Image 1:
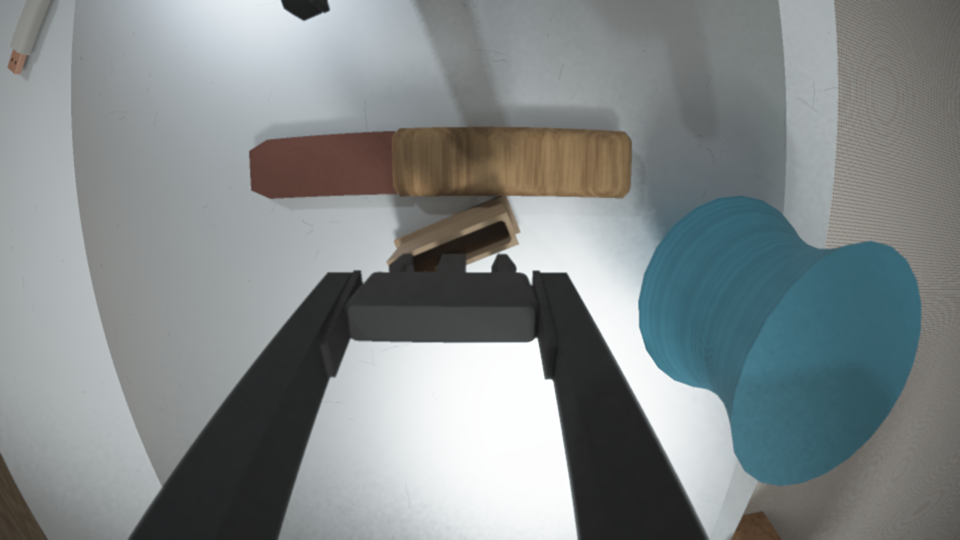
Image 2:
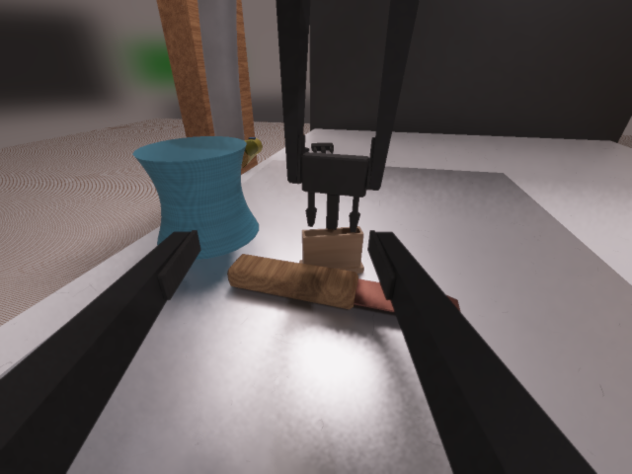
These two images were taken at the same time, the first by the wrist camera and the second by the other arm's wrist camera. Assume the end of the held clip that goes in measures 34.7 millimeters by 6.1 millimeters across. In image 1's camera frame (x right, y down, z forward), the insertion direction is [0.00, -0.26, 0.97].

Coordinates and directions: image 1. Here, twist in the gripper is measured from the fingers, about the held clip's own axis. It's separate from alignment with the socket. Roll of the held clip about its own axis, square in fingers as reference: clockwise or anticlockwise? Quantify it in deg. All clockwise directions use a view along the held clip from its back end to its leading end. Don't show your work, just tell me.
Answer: 0 deg
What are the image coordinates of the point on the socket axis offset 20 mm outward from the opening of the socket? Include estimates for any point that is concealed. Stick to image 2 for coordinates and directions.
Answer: (333, 203)
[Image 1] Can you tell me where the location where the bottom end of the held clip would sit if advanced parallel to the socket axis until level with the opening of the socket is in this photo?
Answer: (455, 262)
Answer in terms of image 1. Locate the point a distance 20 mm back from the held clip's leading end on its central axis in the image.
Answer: (449, 283)
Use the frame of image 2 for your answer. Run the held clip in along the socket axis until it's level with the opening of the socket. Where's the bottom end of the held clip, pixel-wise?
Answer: (331, 229)
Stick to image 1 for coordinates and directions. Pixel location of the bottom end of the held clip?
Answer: (454, 263)
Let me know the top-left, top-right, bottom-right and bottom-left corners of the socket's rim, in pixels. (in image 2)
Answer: (304, 230), (358, 227), (361, 232), (305, 236)
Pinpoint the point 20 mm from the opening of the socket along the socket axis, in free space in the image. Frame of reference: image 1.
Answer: (446, 271)
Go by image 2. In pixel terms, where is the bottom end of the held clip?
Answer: (331, 227)
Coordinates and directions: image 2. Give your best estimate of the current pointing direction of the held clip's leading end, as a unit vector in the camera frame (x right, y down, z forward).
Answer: [0.01, 0.87, 0.49]
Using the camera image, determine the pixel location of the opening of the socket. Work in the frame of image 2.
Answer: (332, 231)
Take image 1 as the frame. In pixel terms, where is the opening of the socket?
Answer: (451, 253)
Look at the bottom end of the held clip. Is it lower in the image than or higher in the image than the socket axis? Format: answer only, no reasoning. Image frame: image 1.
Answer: lower
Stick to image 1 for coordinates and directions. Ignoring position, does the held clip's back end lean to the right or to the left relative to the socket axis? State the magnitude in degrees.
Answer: 0 deg
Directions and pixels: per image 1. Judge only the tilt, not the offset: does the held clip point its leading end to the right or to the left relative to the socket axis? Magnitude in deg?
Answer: 0 deg
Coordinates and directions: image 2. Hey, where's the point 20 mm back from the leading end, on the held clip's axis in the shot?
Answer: (333, 198)
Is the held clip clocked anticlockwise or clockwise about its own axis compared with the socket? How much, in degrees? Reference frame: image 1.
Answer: 22 deg clockwise
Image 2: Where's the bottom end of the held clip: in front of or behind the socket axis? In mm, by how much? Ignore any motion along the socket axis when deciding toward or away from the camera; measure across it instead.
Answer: 3.0 mm behind
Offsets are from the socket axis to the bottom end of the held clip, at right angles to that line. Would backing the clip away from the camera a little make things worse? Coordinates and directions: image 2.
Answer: Yes
